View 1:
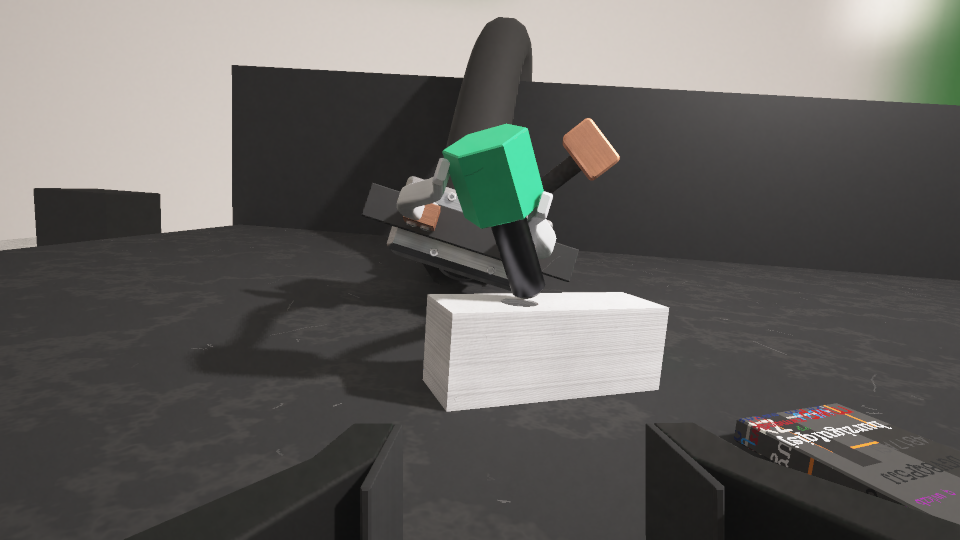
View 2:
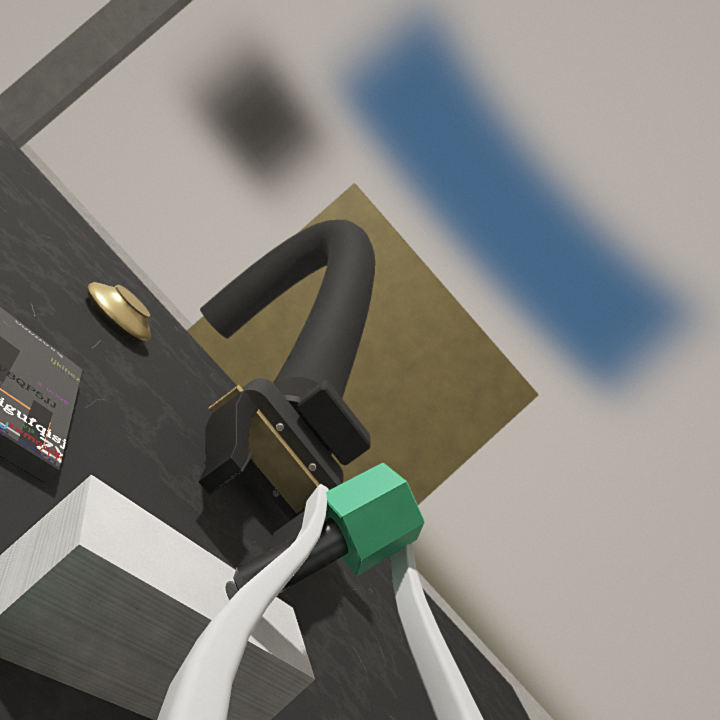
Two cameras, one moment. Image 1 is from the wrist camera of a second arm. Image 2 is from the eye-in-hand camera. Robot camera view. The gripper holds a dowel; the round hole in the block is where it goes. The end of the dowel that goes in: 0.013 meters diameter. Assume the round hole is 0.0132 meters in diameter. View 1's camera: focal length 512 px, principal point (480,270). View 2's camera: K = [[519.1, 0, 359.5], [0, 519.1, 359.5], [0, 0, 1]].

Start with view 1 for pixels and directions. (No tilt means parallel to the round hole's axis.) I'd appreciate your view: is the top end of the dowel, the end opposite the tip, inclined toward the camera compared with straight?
Yes
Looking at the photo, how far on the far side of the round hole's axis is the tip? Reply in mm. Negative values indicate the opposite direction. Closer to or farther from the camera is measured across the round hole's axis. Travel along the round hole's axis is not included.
4.6
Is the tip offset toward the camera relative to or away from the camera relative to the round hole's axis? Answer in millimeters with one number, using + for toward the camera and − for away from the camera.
-4.6
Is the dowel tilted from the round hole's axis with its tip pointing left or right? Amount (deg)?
19° right
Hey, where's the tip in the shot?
(529,292)
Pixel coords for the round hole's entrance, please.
(519,302)
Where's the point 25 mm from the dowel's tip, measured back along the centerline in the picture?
(512,234)
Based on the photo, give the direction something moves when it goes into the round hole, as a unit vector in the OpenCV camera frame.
[-0.07, 0.99, 0.15]
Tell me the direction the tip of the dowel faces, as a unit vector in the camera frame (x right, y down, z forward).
[0.29, 0.84, 0.46]
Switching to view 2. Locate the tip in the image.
(238,591)
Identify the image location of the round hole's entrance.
(241,599)
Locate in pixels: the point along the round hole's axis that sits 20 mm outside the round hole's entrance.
(288,556)
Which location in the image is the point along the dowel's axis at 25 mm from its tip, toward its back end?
(311,550)
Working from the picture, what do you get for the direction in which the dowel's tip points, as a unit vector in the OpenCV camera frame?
[-0.85, 0.35, -0.40]
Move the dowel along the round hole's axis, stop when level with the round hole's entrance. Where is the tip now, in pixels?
(230,598)
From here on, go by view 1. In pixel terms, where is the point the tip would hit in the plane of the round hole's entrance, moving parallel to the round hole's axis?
(528,300)
